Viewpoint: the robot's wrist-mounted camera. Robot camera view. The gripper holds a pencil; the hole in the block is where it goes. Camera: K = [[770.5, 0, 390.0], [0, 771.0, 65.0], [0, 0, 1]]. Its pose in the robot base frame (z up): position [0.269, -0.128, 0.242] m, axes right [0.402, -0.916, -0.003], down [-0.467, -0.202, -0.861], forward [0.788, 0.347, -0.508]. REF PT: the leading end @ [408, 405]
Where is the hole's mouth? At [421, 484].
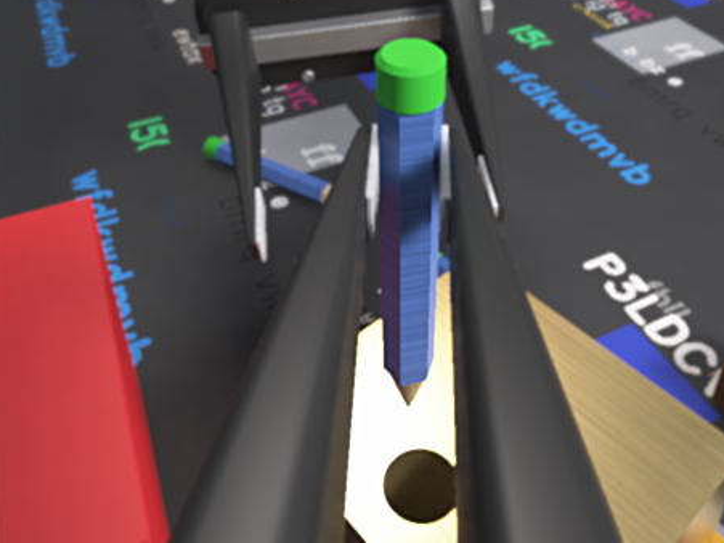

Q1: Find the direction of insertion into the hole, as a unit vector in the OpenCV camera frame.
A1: [0.00, 0.86, 0.51]
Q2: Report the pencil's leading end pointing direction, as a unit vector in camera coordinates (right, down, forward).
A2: [0.01, 0.86, 0.51]
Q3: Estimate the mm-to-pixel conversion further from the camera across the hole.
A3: 4.3
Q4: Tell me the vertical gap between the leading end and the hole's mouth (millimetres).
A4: 25.5 mm
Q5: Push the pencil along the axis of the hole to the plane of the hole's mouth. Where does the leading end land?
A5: [407, 476]
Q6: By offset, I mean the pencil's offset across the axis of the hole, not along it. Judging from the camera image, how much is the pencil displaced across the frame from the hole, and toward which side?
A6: 3.2 mm toward the left
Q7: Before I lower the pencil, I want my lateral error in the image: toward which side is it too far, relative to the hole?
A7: The left.
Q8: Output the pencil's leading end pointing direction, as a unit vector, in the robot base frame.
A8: [0.01, 0.00, -1.00]
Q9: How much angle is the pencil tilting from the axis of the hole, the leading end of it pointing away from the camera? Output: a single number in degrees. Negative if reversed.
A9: 0.4
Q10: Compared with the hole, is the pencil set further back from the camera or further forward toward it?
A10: Further back
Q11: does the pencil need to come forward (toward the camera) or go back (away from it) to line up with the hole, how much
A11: forward, 1.8 mm
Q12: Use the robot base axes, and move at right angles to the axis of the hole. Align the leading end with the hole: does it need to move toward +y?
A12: No
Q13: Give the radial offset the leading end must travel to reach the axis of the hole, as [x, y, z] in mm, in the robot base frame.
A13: [-0.6, -3.6, 0.0]
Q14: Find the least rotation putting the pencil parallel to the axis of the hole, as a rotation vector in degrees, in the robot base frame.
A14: [0, 0, 0]
